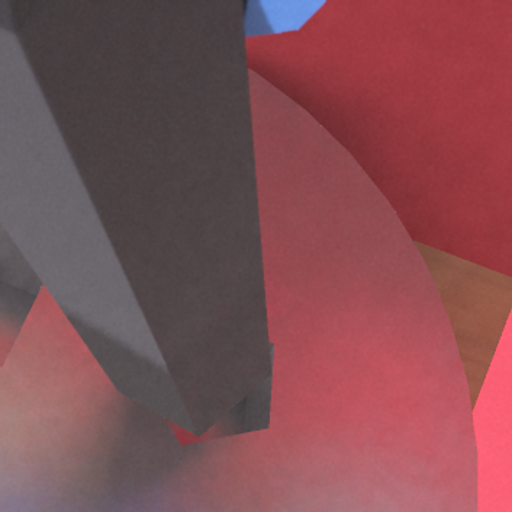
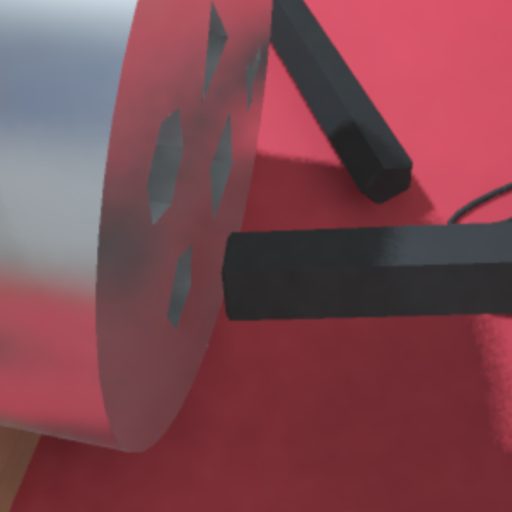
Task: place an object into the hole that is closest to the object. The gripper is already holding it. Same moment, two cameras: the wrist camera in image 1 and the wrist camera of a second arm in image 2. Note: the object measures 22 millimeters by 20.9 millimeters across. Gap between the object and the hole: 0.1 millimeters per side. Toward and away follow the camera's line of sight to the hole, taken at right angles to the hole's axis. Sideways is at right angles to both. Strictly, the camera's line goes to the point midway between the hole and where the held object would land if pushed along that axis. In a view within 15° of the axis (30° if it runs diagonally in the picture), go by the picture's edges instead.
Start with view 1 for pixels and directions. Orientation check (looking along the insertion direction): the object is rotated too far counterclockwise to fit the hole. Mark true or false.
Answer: True
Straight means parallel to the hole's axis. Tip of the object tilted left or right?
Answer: Right
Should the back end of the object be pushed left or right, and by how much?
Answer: Right, 9°
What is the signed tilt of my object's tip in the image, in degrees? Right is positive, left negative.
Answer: 9°
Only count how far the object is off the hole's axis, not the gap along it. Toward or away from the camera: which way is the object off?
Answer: Toward the camera
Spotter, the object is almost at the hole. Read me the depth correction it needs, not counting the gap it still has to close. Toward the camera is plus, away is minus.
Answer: -2.3 mm
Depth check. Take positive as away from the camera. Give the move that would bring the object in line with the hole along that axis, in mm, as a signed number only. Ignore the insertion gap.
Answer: +2.3
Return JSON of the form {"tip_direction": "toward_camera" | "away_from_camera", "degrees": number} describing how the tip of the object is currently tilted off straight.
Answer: {"tip_direction": "away_from_camera", "degrees": 7}
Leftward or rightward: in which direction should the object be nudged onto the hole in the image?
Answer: Rightward
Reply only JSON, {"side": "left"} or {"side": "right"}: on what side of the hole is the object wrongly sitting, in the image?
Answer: {"side": "left"}
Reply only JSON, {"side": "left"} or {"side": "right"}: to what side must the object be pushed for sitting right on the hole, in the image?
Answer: {"side": "right"}
